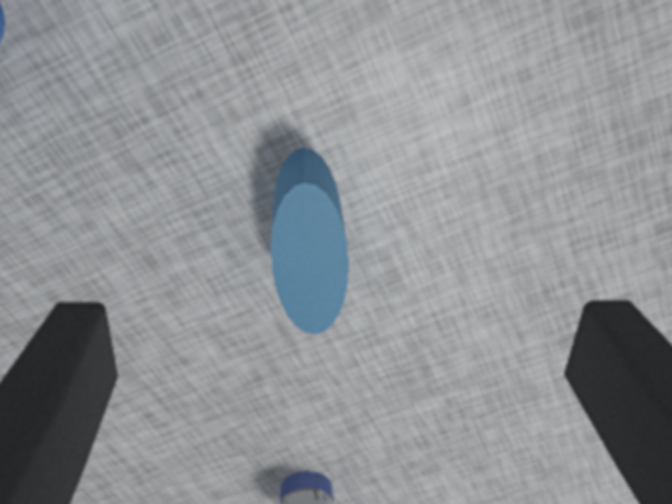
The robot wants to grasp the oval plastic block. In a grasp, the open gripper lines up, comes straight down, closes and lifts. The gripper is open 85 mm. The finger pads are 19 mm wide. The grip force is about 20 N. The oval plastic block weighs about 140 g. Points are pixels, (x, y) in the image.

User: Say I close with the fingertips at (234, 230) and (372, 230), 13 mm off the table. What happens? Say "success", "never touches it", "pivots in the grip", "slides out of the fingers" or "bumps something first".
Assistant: success
